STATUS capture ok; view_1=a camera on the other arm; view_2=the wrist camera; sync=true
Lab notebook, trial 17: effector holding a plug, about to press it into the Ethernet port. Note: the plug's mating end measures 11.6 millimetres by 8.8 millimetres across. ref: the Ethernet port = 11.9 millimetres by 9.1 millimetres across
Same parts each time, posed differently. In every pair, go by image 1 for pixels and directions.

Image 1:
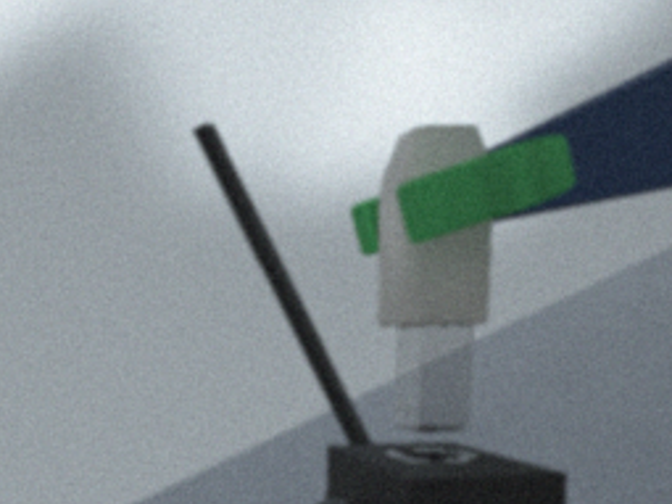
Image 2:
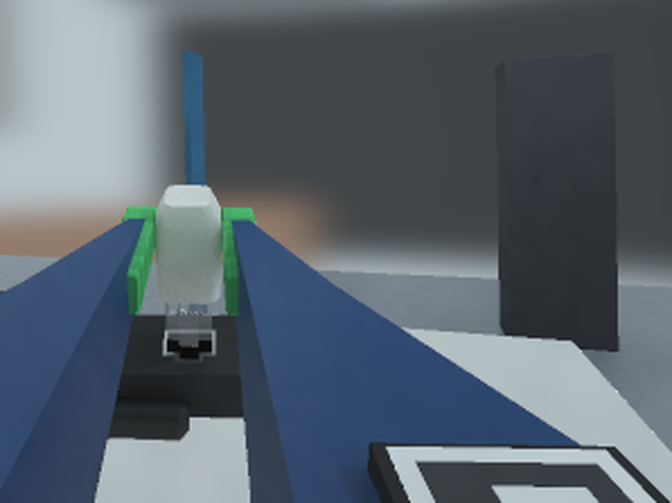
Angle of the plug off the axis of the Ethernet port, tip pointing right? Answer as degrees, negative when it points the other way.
0
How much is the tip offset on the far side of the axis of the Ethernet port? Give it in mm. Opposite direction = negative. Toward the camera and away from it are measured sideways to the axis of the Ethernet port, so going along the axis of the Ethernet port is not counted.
0.0
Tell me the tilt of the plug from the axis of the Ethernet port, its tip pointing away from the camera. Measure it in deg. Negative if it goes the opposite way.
0
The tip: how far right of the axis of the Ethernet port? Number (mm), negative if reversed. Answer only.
0.0
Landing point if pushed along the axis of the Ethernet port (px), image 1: [427, 455]

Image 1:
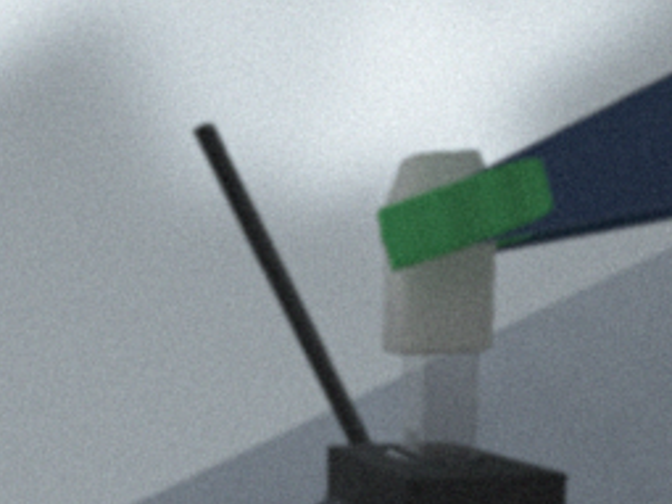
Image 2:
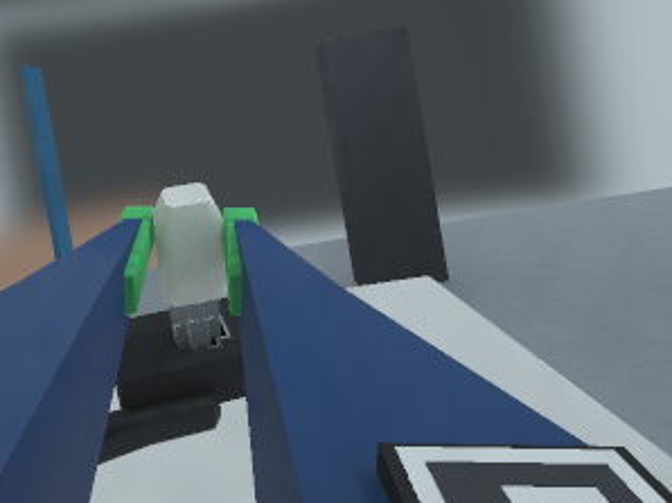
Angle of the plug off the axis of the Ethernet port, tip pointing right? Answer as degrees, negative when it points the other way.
1
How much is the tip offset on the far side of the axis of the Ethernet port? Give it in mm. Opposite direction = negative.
-1.3
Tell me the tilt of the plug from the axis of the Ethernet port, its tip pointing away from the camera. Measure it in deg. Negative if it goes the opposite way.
2
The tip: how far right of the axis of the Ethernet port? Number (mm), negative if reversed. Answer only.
0.9
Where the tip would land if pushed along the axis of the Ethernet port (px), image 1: [433, 456]
